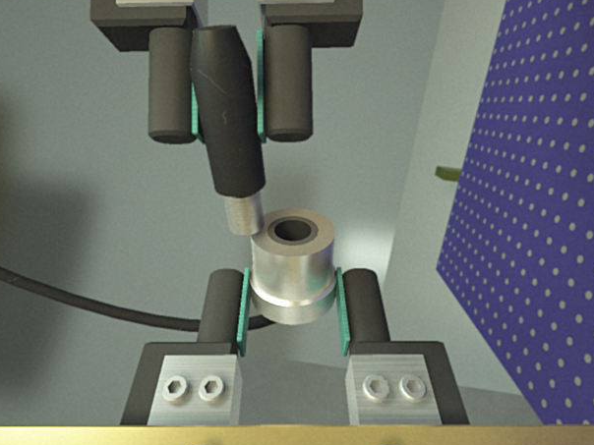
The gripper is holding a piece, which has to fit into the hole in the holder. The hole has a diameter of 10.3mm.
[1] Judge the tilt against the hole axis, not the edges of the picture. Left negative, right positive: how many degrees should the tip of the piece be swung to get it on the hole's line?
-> -3.5°
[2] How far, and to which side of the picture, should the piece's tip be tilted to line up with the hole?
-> 3.5° to the left
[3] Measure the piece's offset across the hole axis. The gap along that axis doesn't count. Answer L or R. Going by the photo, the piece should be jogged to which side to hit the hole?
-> R
